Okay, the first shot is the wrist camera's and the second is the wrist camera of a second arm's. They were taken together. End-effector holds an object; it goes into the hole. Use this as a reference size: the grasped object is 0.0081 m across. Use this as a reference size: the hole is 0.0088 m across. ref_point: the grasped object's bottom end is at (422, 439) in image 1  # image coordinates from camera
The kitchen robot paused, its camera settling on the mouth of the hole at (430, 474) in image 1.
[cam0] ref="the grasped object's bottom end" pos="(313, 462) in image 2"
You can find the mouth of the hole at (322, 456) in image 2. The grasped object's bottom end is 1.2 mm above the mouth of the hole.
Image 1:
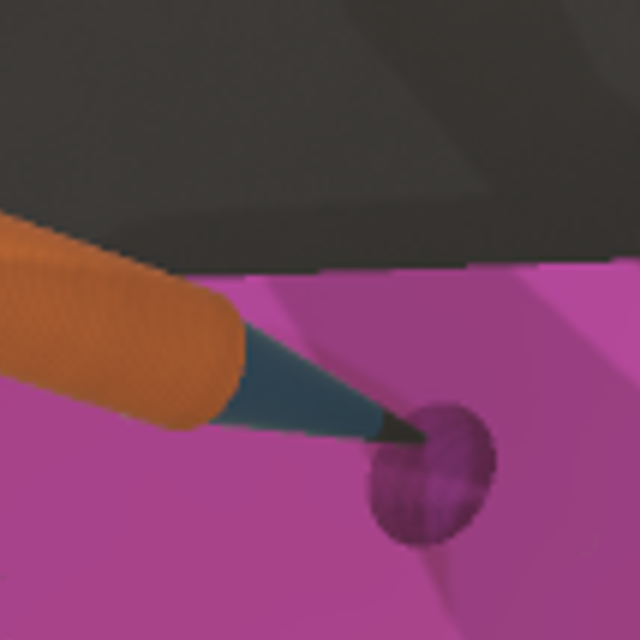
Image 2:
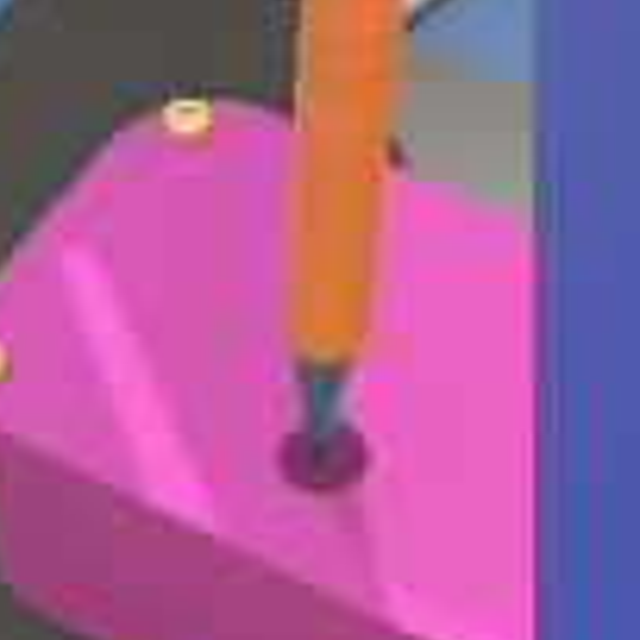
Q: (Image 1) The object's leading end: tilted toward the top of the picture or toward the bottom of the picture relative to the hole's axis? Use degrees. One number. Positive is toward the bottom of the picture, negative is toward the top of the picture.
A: -6.0
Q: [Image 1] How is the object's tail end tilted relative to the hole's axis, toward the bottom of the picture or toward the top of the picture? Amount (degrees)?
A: down, 6.0°
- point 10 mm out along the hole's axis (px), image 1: (321, 418)
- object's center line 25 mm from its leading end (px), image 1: (110, 332)
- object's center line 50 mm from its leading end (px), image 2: (346, 76)
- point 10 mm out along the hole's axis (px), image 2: (318, 392)
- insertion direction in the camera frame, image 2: [0.03, 0.58, 0.81]
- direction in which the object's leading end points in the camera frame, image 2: [-0.07, 0.62, 0.78]
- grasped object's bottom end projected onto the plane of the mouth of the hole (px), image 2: (313, 469)
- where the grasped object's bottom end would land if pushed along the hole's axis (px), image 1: (434, 446)
